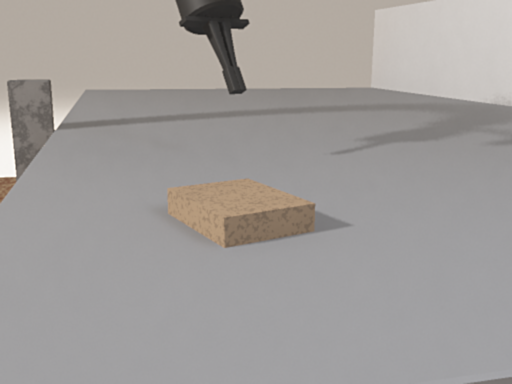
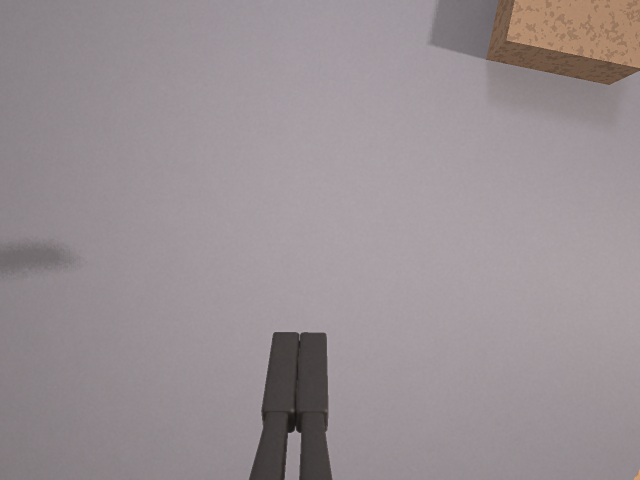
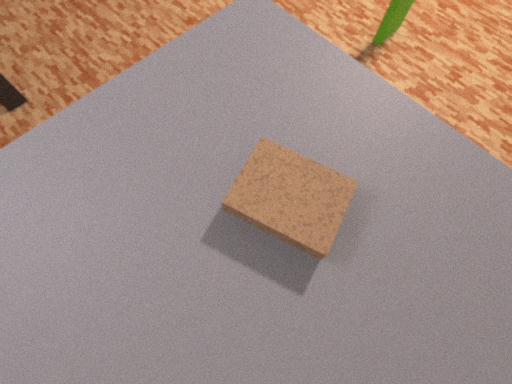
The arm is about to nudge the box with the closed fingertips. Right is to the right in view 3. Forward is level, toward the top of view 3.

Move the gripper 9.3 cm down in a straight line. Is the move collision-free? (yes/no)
no
